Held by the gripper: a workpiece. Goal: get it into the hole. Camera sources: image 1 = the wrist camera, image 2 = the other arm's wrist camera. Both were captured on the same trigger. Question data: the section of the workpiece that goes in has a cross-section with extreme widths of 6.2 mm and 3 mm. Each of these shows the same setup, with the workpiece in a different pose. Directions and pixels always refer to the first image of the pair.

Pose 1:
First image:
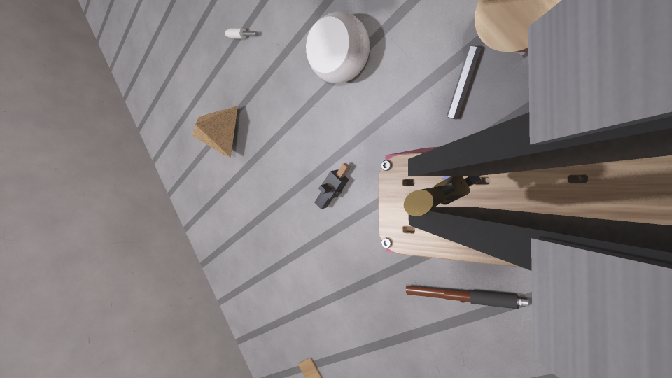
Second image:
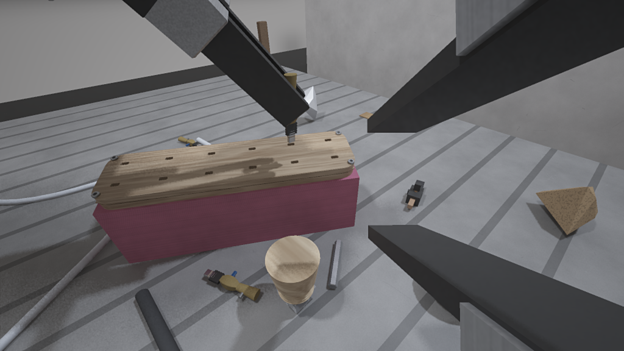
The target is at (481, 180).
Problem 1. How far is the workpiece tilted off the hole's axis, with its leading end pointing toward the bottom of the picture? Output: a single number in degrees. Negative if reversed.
-9
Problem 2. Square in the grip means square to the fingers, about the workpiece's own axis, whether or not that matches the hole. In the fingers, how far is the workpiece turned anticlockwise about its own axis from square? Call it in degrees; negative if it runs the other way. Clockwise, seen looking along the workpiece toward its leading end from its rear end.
26
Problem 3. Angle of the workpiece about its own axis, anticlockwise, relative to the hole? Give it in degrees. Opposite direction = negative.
27
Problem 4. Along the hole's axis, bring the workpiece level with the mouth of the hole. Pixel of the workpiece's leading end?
(485, 181)
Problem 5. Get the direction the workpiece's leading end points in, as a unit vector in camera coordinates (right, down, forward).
[0.62, -0.14, 0.77]

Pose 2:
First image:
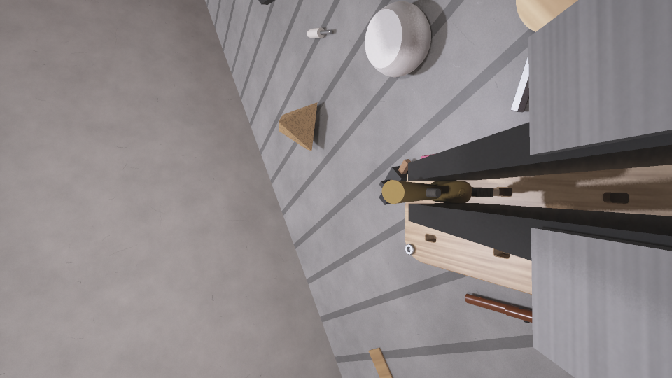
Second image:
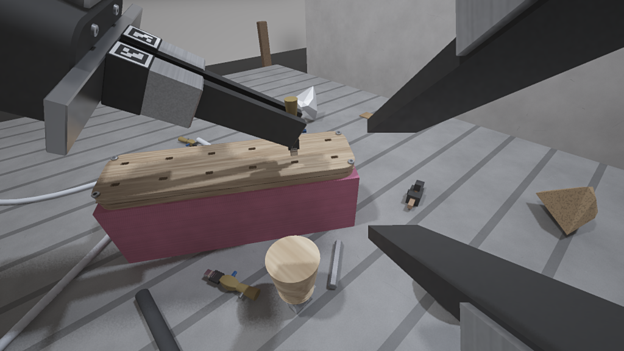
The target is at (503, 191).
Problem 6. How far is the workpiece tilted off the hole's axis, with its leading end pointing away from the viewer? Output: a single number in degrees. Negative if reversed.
0
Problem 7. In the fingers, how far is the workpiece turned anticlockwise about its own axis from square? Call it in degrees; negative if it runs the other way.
-3
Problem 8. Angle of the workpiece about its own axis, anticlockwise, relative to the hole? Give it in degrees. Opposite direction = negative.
0
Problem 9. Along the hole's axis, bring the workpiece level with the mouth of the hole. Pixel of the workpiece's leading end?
(503, 191)
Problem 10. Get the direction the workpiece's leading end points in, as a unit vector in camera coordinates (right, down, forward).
[0.83, 0.01, 0.56]

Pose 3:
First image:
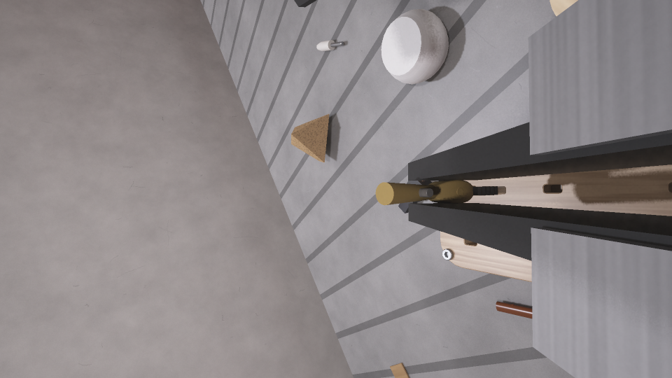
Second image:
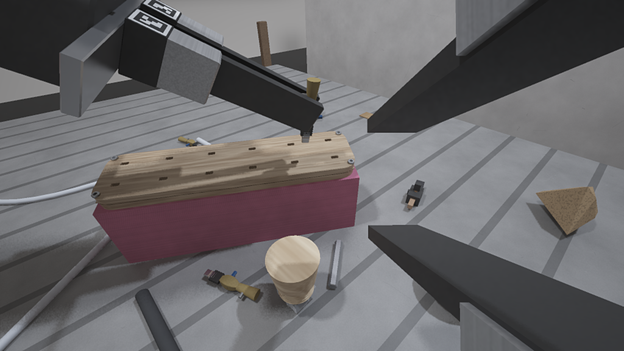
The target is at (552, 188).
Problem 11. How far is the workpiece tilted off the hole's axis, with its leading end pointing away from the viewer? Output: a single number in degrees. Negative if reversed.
-8
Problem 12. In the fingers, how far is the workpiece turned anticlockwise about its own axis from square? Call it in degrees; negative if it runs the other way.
0
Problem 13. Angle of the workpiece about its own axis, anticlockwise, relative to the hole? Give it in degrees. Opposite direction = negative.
0
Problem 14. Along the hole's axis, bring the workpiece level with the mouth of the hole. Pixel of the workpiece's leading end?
(526, 190)
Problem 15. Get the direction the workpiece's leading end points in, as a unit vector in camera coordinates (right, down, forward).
[0.90, -0.02, 0.44]
